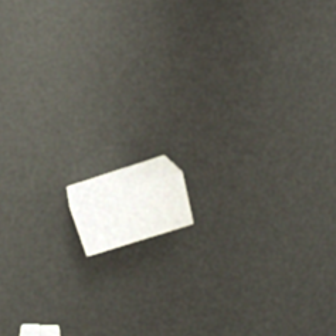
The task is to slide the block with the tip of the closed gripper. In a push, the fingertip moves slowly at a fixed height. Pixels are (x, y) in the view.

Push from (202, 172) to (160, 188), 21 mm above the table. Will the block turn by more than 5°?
No.
